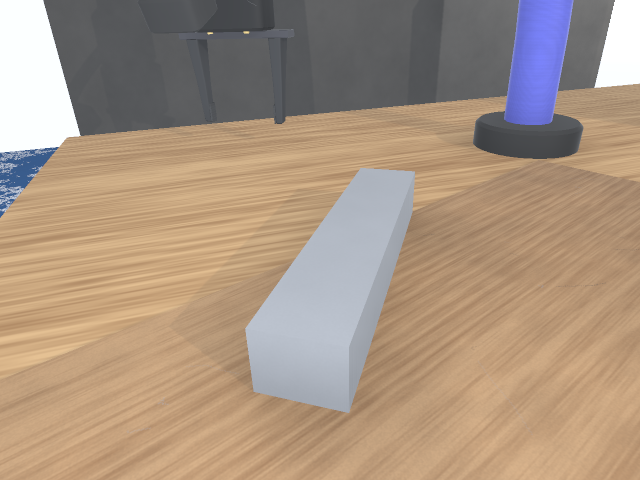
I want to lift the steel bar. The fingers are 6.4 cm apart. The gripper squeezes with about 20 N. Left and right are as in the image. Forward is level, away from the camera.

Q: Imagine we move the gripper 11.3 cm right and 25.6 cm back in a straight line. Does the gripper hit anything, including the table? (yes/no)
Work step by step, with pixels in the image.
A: Path of the gripper's tip: (245, 121) to (408, 238)
Height above the table: 2.1 cm to 2.1 cm
After 17.4 cm, a finger hits the steel bar at (365, 168).
Answer: yes
